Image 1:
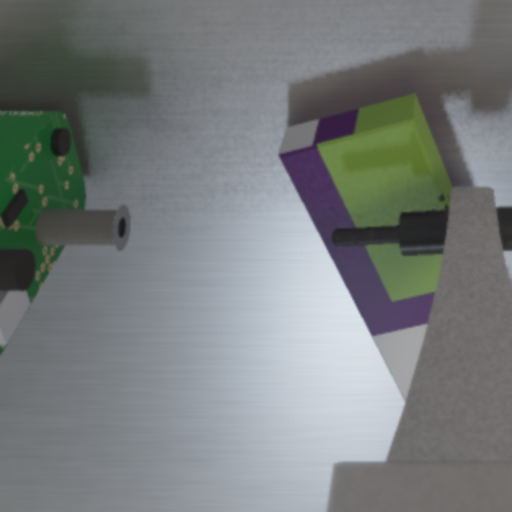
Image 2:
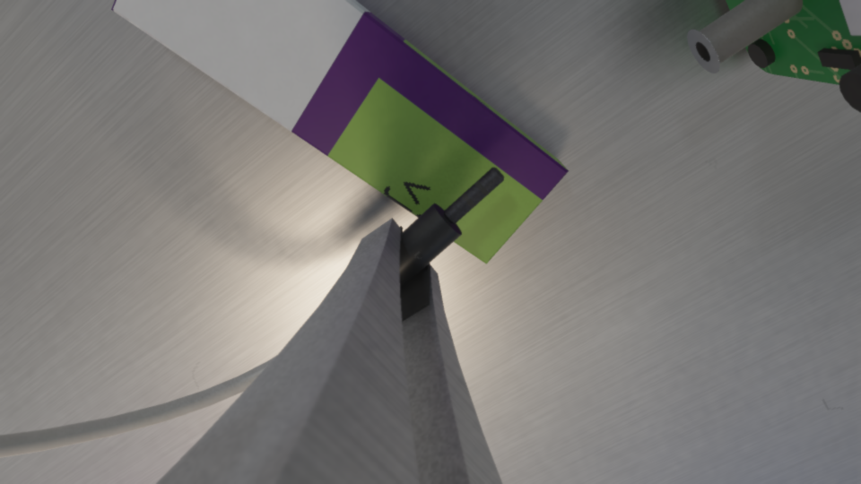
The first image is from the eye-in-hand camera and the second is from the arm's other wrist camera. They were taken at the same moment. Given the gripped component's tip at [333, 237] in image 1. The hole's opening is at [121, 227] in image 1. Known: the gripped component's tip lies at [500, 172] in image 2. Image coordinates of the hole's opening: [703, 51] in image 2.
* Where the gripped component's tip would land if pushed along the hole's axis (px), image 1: [124, 236]
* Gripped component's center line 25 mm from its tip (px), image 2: [409, 253]
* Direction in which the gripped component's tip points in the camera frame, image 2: [0.73, -0.65, -0.23]
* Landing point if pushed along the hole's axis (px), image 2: [697, 39]
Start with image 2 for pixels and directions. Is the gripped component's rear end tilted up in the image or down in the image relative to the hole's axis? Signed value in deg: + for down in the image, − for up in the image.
8.3
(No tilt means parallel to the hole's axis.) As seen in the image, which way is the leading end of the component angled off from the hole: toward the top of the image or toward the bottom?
top
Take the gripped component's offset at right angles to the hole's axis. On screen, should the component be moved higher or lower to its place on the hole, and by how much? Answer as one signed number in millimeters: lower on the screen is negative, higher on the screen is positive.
-2.3 mm
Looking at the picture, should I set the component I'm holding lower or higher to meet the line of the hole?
lower
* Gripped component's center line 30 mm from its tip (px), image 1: [483, 229]
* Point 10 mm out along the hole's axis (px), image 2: [651, 86]
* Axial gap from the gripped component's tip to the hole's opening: 41.1 mm
